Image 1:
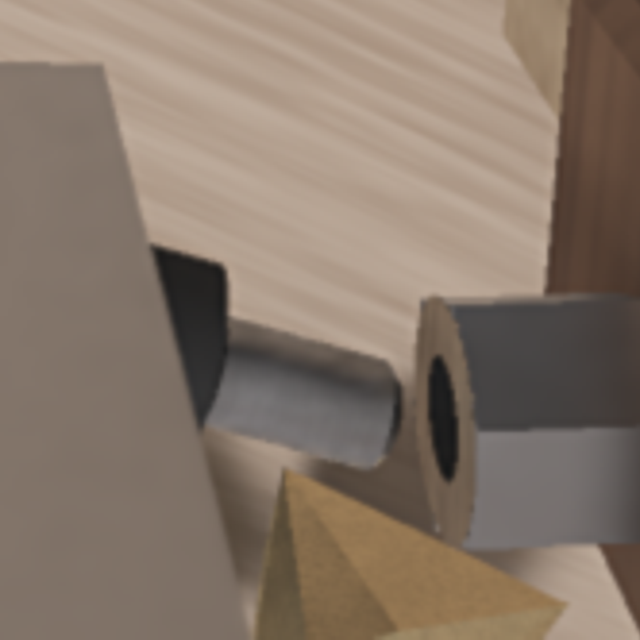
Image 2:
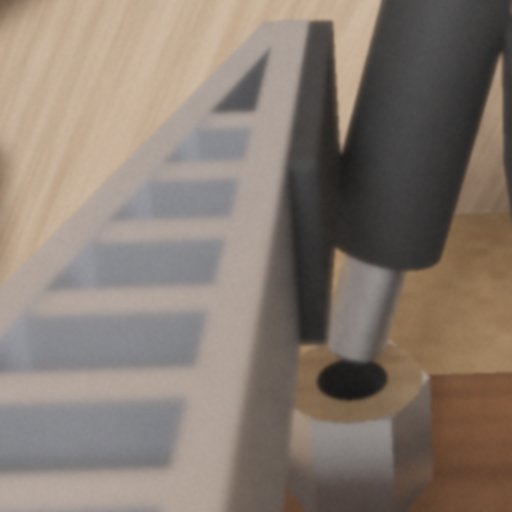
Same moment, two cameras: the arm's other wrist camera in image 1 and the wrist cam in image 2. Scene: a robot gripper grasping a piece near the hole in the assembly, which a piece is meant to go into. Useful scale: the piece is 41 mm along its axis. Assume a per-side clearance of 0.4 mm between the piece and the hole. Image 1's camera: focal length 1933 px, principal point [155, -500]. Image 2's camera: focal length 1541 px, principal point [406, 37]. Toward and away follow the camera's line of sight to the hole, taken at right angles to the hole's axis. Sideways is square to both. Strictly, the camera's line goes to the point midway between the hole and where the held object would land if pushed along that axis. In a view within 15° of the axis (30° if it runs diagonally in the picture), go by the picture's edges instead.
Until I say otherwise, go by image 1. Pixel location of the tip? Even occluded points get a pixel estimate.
[389, 418]
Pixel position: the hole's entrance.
[443, 418]
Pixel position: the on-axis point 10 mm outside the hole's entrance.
[260, 424]
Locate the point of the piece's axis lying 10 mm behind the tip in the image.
[213, 369]
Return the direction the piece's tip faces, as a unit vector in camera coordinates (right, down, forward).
[0.94, 0.31, 0.11]
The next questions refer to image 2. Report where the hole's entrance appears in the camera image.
[352, 379]
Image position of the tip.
[351, 350]
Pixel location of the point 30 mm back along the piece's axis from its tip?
[439, 31]
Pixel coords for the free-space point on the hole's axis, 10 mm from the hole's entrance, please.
[346, 280]
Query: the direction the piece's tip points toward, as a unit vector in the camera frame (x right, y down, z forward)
[-0.25, 0.91, 0.32]
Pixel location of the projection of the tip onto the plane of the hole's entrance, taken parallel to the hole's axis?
[353, 379]
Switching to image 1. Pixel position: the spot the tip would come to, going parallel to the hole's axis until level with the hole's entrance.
[443, 416]
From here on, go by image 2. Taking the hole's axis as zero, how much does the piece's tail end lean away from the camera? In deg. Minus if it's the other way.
2.7
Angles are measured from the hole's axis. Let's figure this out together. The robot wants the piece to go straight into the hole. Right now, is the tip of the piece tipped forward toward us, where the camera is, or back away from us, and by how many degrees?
Forward toward us, 2.7 degrees.
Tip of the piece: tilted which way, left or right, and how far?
16.5° to the left
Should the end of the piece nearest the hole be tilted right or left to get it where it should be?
right
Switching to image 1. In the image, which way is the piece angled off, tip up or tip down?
Tip down
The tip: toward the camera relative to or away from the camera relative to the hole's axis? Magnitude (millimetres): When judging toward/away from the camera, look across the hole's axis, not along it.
0 mm
